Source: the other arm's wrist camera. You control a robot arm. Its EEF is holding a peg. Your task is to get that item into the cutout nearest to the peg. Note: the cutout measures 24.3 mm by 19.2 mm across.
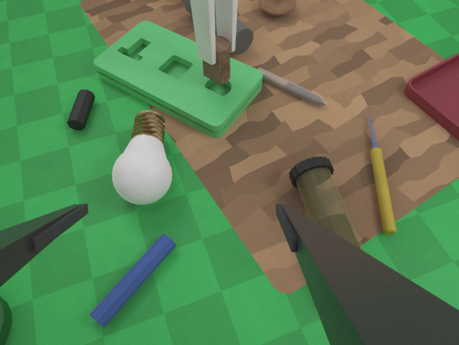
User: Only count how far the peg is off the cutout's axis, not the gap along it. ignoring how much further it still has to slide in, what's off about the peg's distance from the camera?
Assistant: it's too far
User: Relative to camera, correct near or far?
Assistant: Near
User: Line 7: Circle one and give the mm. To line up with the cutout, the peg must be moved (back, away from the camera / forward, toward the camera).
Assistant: Forward, toward the camera, 3 mm
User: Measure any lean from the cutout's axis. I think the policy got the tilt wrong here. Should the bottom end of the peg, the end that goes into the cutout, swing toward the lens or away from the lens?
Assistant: away
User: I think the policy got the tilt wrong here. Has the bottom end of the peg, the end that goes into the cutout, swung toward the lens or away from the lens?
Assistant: toward
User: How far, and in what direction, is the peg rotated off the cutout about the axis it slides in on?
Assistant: 9 degrees clockwise
